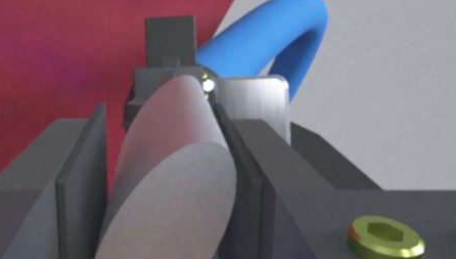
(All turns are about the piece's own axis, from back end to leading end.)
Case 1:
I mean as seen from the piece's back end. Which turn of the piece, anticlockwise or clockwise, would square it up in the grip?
Anticlockwise
